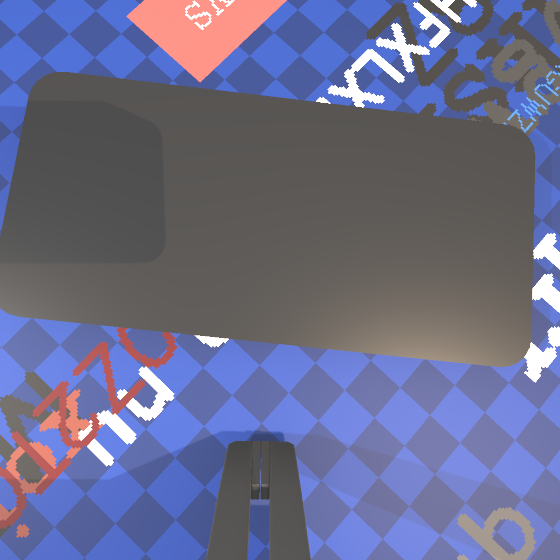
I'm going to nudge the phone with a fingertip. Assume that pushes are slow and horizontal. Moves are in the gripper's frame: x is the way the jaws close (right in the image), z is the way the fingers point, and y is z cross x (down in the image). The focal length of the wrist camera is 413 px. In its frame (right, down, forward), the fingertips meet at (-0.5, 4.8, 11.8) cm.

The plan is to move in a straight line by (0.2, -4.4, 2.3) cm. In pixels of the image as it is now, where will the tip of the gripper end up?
(271, 274)

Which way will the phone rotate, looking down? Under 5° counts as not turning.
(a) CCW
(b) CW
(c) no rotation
c

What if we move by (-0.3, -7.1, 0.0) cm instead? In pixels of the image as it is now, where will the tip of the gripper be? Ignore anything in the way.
(252, 197)
